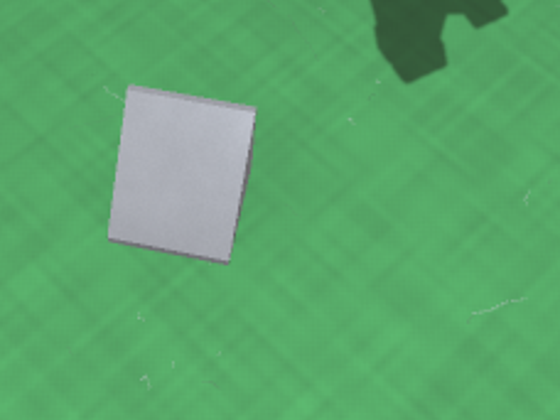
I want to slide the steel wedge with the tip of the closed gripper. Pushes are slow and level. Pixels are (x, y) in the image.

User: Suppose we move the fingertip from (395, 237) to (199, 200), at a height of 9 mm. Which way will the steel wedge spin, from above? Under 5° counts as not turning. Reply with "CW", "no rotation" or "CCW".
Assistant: CW
